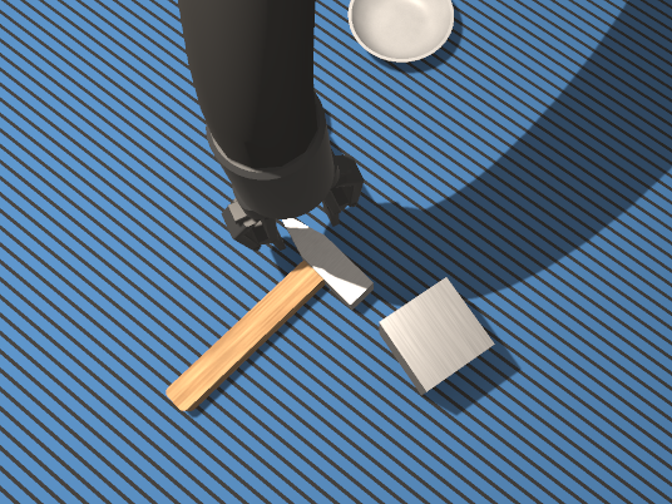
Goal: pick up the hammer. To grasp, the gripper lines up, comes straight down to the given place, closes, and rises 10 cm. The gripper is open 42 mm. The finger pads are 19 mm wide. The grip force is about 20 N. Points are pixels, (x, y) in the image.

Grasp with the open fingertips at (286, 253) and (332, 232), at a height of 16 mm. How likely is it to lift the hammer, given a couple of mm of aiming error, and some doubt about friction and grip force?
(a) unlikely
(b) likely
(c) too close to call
b
